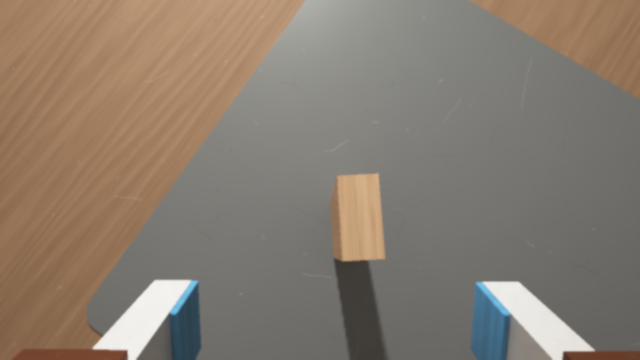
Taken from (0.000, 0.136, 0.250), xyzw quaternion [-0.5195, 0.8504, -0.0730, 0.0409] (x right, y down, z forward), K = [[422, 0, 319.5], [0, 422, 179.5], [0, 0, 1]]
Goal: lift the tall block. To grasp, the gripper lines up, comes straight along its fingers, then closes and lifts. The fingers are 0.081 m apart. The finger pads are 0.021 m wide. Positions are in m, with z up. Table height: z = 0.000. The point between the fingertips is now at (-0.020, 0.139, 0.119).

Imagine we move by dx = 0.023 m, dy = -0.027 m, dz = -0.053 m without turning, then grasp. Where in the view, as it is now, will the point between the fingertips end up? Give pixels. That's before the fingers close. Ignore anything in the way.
(361, 219)

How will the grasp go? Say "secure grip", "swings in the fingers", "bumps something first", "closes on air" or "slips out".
secure grip

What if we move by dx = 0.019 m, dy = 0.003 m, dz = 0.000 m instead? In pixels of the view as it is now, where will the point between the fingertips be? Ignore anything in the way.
(298, 260)
